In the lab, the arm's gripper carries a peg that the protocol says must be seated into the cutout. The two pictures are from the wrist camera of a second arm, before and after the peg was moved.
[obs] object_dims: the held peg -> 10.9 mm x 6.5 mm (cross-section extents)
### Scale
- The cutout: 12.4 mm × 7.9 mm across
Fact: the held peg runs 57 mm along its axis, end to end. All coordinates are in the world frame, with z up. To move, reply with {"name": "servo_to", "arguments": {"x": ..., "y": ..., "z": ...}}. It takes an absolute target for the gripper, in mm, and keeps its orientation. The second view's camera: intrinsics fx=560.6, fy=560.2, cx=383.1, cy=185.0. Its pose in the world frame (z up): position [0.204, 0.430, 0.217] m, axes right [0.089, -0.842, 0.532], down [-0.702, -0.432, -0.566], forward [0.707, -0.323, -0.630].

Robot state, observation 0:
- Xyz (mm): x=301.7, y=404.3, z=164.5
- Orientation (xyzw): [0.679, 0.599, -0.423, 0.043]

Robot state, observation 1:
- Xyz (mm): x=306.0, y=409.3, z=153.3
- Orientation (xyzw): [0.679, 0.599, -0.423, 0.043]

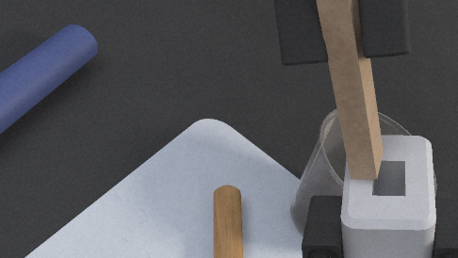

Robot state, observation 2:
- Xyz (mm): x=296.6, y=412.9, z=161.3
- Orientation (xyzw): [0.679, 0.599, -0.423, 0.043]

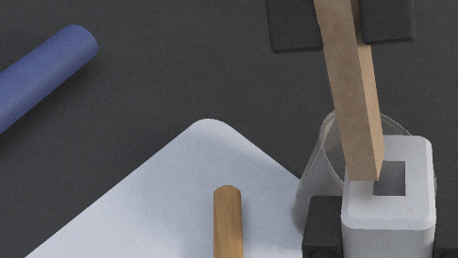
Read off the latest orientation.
[0.679, 0.599, -0.423, 0.043]
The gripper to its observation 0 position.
{"name": "servo_to", "arguments": {"x": 301.7, "y": 404.3, "z": 164.5}}
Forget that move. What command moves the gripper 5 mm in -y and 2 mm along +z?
{"name": "servo_to", "arguments": {"x": 296.6, "y": 407.9, "z": 163.3}}
